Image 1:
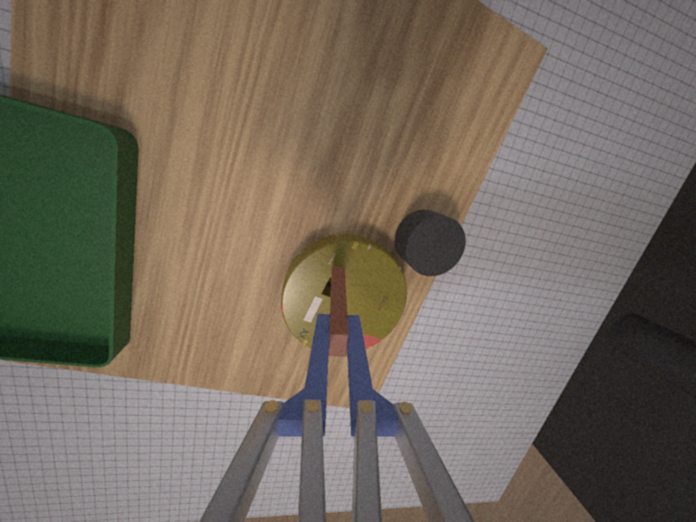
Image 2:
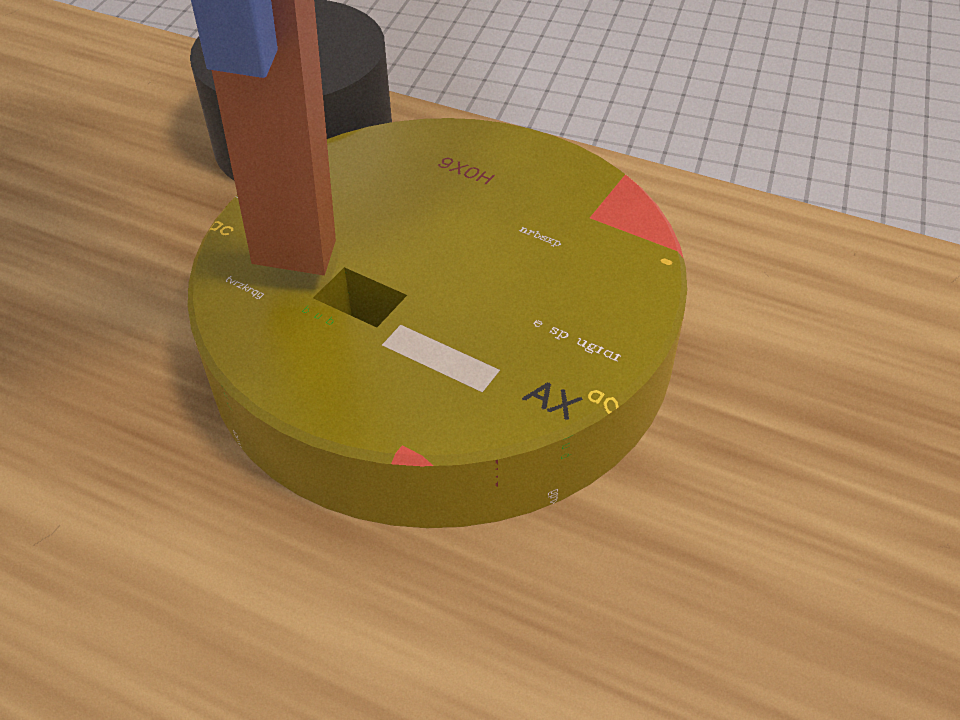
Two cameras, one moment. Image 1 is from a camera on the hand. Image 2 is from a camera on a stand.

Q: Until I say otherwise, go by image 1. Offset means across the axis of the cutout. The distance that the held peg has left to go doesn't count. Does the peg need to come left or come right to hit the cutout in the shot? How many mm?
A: Left, 8 mm
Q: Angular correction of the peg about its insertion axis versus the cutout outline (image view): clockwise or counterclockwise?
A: clockwise
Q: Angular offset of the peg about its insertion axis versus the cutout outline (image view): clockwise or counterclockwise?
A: counterclockwise
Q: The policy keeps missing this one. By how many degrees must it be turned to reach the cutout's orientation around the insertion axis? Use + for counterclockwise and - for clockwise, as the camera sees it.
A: -23°
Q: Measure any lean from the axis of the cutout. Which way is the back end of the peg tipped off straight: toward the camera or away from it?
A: The back end is tipped away from the camera.
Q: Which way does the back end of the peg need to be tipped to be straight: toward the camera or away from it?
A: The back end needs to be tipped toward the camera.
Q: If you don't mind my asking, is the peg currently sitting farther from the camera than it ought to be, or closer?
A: closer
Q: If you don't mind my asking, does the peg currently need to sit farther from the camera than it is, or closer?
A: farther
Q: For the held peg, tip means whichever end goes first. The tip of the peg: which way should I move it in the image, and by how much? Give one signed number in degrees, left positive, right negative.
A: 8°
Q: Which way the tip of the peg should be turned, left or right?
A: It should be turned to the left.
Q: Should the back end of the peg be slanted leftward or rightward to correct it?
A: It should be slanted rightward.
